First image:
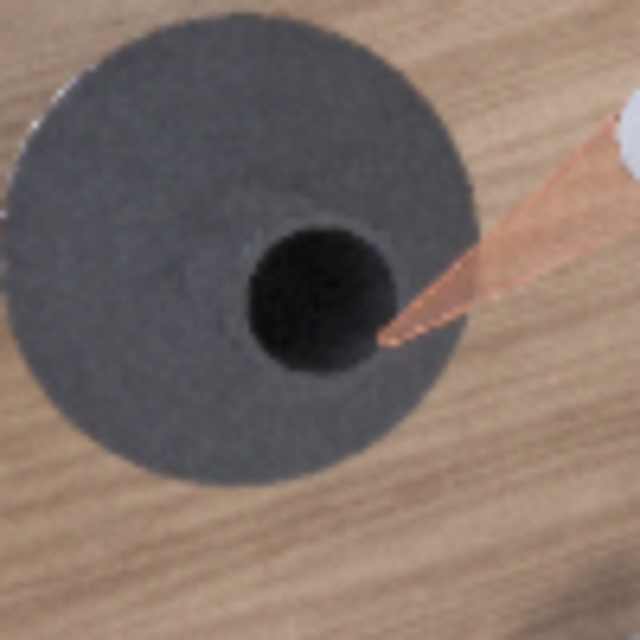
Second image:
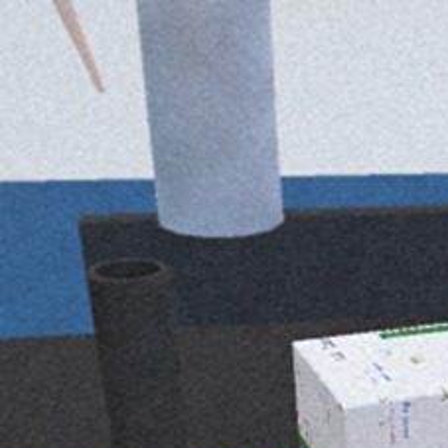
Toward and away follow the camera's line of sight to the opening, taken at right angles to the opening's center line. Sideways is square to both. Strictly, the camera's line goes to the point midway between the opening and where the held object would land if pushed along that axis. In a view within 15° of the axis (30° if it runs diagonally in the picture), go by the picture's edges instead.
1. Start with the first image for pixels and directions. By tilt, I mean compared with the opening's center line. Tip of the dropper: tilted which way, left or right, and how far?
9° to the left
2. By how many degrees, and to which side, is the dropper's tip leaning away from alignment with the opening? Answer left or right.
9 degrees, left
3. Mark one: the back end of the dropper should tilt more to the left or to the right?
left
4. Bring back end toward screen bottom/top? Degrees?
Toward screen bottom, 16°
